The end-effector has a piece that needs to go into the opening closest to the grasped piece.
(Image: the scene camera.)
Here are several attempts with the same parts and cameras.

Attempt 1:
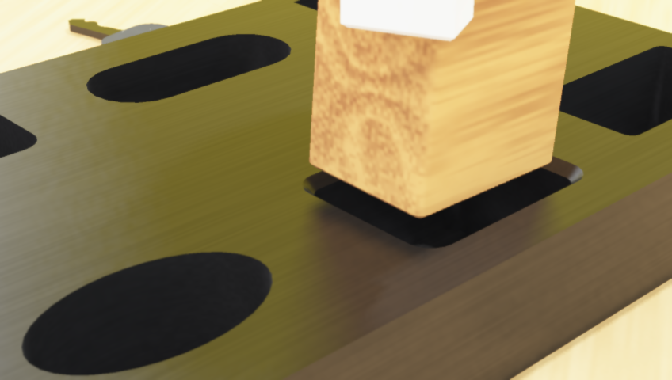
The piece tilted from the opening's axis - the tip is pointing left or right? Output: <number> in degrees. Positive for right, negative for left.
-3

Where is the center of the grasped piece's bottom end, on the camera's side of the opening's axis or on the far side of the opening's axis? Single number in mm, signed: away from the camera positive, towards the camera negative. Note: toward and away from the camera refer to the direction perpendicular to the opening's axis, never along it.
0

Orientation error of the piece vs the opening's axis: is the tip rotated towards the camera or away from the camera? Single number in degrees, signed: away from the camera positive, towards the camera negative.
-1

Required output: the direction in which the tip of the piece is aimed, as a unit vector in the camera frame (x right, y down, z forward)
[-0.06, 0.89, 0.44]

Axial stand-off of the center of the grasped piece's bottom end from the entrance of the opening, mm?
3 mm

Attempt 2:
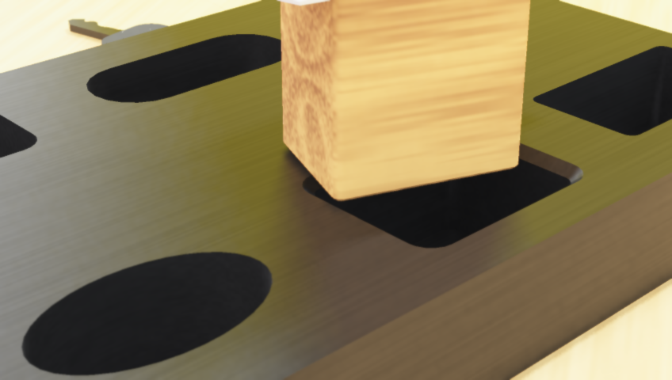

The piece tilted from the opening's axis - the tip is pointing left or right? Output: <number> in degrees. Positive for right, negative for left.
0

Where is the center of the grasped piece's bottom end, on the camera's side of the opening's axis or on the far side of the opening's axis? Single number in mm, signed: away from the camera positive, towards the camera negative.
+8

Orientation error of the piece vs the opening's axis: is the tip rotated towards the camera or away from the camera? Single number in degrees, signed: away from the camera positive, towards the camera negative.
0

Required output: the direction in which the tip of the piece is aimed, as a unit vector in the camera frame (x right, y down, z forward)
[0.00, 0.89, 0.45]

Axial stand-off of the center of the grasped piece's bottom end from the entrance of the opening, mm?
1 mm
